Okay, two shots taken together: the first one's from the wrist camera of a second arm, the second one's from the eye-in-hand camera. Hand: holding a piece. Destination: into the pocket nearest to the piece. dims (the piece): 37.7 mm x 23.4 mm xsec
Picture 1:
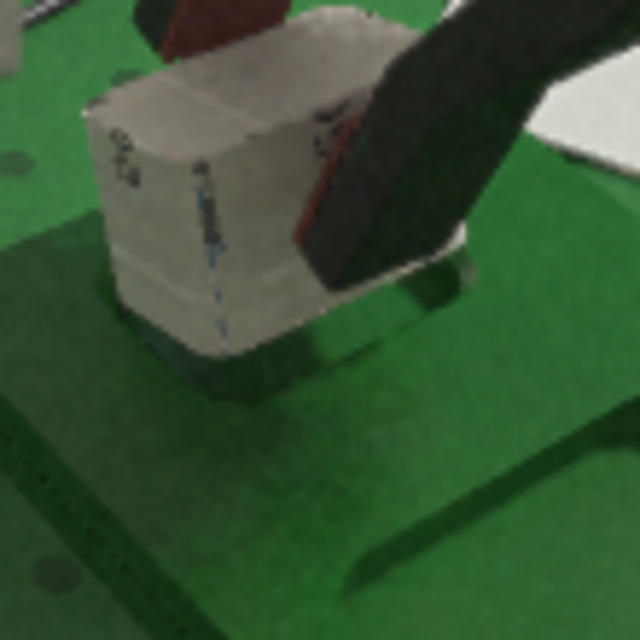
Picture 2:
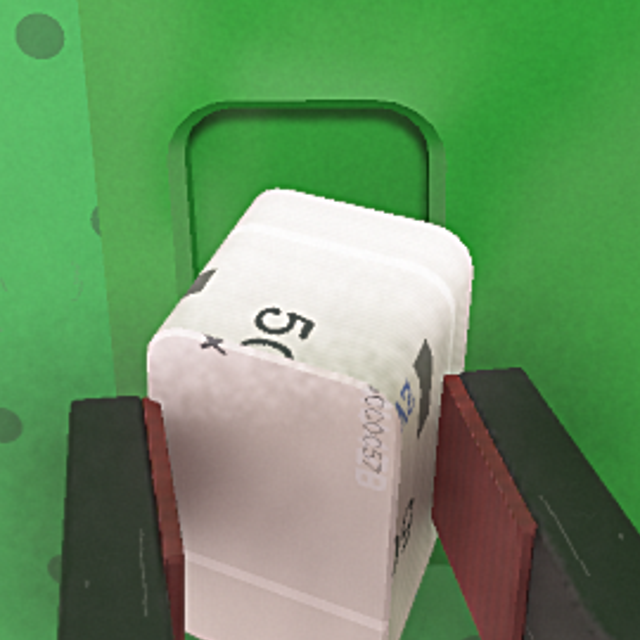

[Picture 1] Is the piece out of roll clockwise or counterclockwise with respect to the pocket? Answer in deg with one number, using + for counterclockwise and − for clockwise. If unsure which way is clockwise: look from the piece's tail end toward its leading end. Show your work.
Across its leading end, its midline runs from [161, 328] to [416, 209]
Matched to the pocket, that would run from [167, 331] to [410, 206]
So it's rolled about 4° clockwise
Answer: -4
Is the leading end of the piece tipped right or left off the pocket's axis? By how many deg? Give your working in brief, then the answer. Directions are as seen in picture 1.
Leading end at [293, 266]
20 mm back along its center line: [270, 112]
If it were straight, that would be at [312, 132]
The difference has a component of 45.2 px left
At about 9.01 px/mm, that's 45.2 / 9.01 = 5.0 mm
Its tail end leans asin(5.0 / 20) = 14° that way, so its leading end points right
Answer: 14° right
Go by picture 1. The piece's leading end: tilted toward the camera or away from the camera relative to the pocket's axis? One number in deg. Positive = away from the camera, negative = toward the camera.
-12
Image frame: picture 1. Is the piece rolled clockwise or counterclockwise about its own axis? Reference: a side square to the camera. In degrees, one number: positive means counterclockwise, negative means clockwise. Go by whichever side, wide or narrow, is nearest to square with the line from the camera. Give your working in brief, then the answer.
Across its leading end, its midline runs from [161, 328] to [416, 209]
Square to the camera, that would run from [137, 290] to [450, 243]
So it's rolled about 31° counterclockwise
Answer: 31
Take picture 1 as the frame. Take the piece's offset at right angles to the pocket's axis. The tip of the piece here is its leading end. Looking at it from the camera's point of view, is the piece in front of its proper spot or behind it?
front
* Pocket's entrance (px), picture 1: [289, 276]
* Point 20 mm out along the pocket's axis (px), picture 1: [307, 148]
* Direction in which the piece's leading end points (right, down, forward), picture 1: [0.17, 0.86, 0.48]
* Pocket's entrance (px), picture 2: [308, 279]
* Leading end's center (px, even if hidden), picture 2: [353, 354]
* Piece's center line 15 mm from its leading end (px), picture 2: [303, 450]
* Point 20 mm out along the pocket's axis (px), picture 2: [301, 398]
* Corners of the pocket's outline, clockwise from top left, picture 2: [179, 114], [430, 114], [428, 431], [201, 425]
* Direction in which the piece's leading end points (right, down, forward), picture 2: [0.42, -0.39, 0.82]
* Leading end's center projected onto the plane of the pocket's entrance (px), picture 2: [353, 313]
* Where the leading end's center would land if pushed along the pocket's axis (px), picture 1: [287, 312]
